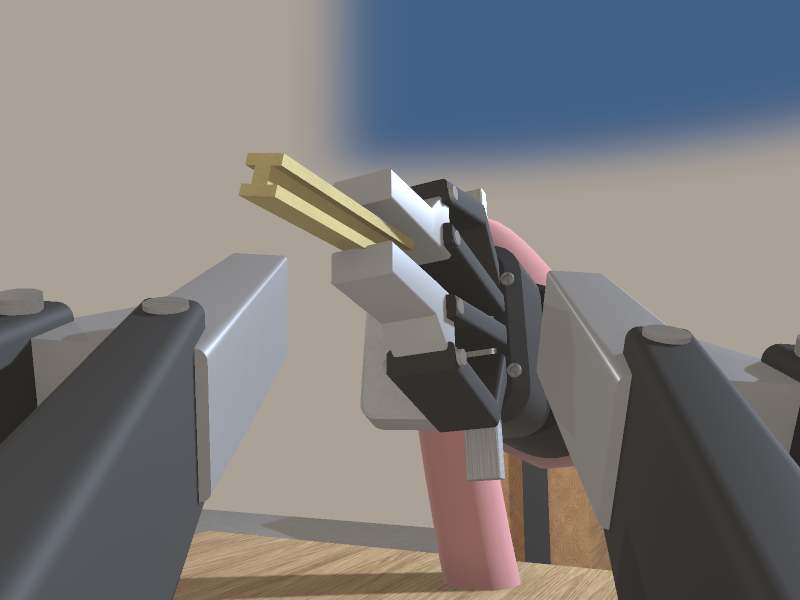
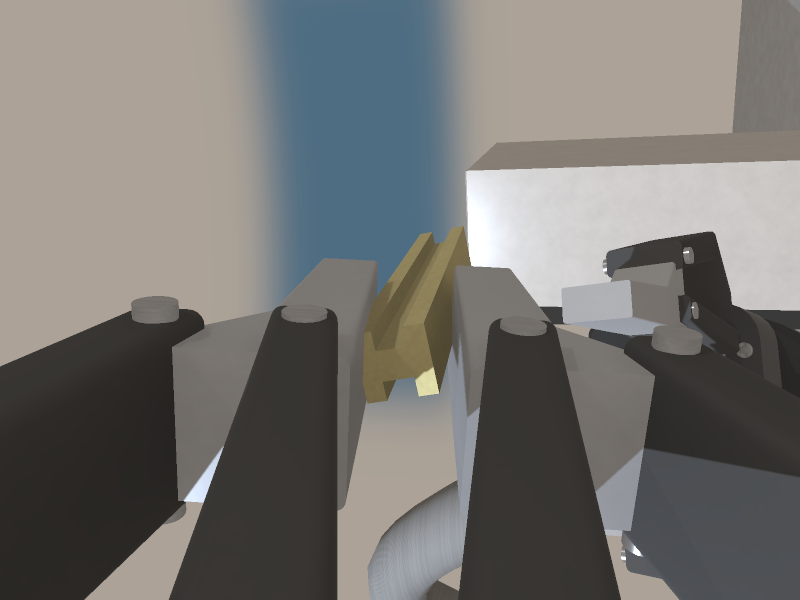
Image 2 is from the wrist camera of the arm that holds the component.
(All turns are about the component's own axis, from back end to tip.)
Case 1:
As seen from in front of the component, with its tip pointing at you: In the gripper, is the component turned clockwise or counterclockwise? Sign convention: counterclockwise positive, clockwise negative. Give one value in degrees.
-15
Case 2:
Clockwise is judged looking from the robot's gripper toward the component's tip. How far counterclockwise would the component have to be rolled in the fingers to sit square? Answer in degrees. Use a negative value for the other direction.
-15
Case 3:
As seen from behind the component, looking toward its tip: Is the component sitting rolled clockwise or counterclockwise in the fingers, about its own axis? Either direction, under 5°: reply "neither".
counterclockwise
